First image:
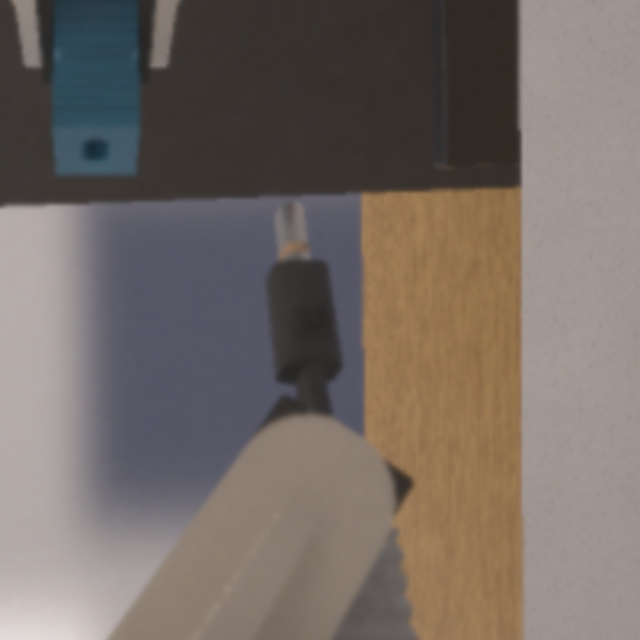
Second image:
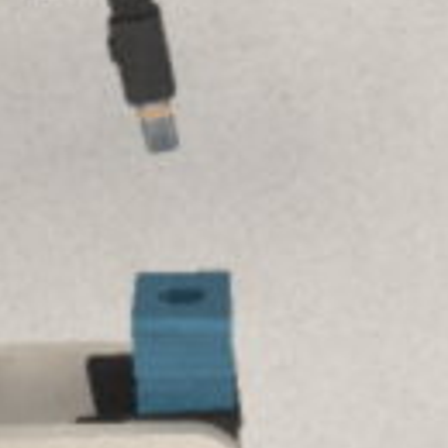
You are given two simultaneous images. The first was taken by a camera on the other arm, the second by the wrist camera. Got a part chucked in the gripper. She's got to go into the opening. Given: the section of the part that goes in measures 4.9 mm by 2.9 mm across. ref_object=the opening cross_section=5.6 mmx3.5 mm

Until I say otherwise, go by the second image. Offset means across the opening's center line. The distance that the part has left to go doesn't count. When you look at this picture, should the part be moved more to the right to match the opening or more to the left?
right
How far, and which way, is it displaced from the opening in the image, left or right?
1.3 mm left
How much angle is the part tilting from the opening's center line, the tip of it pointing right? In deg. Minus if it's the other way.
8
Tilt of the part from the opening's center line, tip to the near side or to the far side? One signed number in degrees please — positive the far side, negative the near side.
0
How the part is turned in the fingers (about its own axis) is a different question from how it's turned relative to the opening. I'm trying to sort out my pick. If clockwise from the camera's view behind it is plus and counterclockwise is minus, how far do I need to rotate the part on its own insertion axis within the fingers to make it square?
-8°
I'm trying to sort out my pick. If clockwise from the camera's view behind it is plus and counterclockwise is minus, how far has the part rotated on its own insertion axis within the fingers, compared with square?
8°
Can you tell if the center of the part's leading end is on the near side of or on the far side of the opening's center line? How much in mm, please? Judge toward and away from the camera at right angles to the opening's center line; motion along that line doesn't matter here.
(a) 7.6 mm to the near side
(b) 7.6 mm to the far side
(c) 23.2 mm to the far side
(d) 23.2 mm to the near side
c
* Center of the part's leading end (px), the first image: (288, 211)
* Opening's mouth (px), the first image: (96, 151)
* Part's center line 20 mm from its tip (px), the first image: (308, 367)
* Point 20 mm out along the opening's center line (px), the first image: (96, 300)
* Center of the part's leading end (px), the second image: (163, 148)
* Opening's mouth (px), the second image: (182, 294)
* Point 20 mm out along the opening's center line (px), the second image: (173, 154)
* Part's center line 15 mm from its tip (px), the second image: (142, 52)
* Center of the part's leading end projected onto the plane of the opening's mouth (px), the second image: (166, 206)
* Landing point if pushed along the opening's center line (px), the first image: (281, 140)
